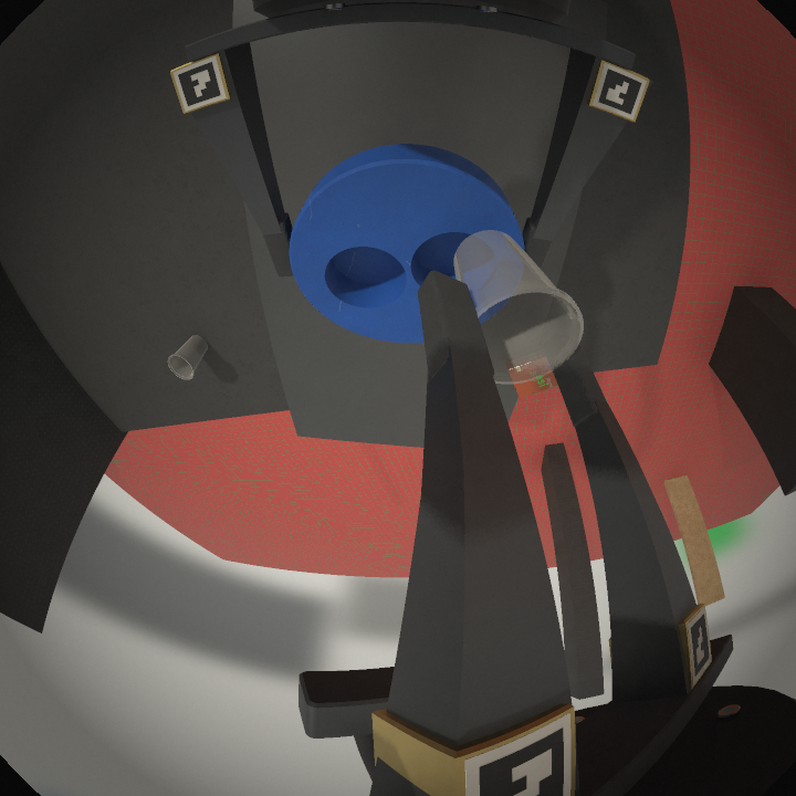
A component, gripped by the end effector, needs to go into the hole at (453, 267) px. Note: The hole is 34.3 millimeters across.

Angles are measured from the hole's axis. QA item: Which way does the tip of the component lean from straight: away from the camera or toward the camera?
The tip leans 7° away from the camera.
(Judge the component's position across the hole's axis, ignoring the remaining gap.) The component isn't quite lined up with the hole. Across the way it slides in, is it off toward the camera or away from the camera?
toward
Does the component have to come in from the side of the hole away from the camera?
No
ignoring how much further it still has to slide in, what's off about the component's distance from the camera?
it's too close
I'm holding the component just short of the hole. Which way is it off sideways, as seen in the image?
Right.
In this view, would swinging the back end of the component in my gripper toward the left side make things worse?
No
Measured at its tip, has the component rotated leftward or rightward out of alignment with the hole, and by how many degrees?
Leftward, 7°
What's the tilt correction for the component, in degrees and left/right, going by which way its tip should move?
7° right
